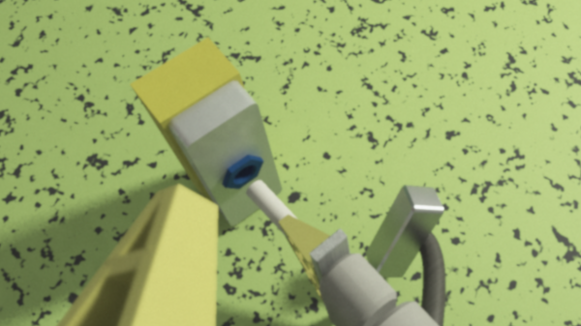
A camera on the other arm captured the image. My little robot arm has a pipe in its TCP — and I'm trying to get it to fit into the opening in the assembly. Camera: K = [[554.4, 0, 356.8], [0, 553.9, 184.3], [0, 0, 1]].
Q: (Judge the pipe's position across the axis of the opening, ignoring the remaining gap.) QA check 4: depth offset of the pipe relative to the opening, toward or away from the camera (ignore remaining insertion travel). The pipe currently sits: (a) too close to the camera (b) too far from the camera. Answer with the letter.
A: b

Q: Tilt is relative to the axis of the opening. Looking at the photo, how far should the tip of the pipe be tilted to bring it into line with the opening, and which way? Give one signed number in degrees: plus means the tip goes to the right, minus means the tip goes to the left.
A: 4°

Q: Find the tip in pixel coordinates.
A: (254, 187)

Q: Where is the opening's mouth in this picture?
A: (245, 174)

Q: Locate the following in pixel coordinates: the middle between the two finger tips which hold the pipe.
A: (286, 225)

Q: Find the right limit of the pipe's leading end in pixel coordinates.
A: (261, 180)

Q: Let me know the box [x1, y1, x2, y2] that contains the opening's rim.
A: [235, 166, 254, 182]

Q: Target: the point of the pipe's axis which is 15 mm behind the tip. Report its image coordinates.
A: (269, 204)

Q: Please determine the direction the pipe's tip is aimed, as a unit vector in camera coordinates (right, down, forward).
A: [-0.68, -0.67, 0.29]

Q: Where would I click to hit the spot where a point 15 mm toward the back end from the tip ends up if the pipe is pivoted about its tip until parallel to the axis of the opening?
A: (268, 205)

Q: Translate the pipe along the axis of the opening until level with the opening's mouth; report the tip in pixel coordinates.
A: (246, 178)
